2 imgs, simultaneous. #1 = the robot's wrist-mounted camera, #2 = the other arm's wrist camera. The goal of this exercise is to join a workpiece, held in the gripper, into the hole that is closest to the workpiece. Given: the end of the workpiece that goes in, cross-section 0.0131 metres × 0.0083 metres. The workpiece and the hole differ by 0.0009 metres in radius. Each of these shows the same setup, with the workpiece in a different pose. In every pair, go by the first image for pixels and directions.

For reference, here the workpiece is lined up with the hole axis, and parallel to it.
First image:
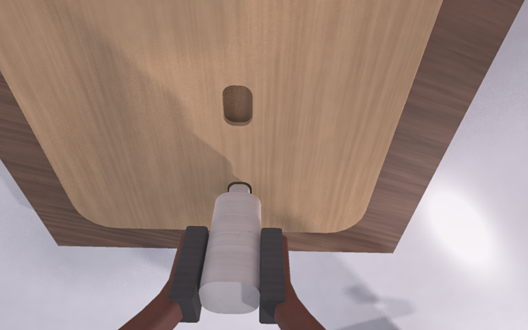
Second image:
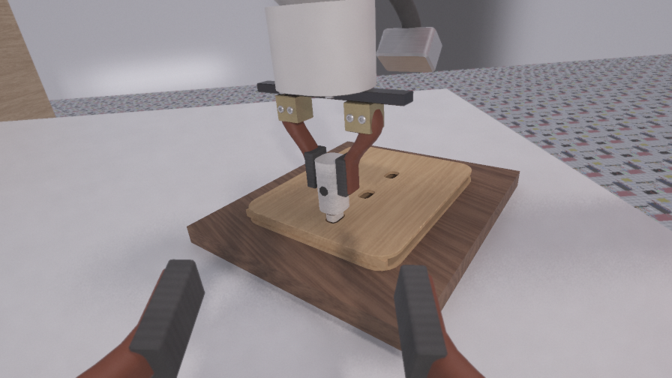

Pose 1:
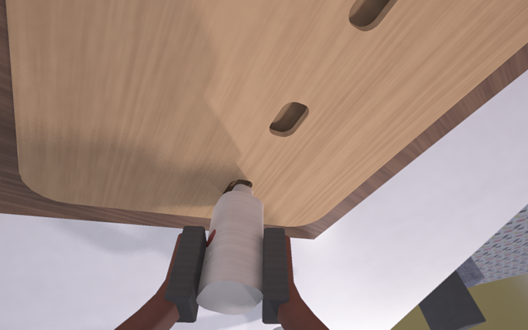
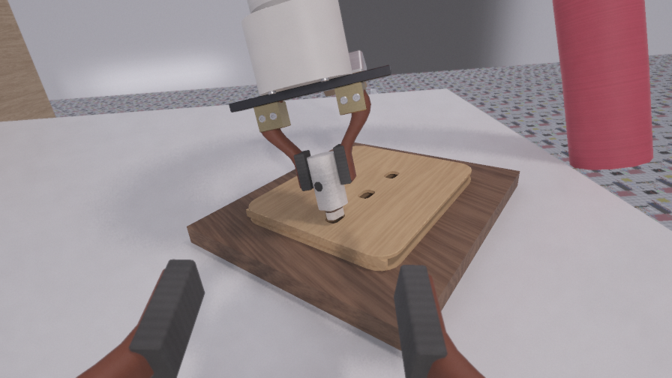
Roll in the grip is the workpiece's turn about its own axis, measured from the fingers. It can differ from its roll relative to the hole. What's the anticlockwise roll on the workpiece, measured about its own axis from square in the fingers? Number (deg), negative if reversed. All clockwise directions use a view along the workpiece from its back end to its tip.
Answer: -27

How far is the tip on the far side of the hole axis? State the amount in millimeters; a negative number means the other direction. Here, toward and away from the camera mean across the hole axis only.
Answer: 1.5

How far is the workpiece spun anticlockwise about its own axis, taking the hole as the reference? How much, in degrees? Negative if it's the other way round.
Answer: -1

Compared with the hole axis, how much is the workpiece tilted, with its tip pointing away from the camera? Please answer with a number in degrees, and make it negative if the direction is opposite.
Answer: 12
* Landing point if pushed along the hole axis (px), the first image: (239, 192)
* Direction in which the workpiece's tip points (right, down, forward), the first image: [0.00, -0.62, 0.78]
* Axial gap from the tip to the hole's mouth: 1.5 mm
